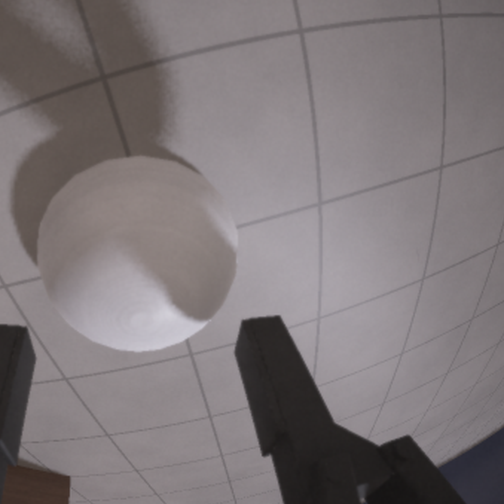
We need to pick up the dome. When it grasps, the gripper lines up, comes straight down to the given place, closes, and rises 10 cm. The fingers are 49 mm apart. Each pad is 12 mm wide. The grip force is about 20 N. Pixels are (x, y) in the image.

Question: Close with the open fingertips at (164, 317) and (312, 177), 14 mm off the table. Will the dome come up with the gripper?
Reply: No.
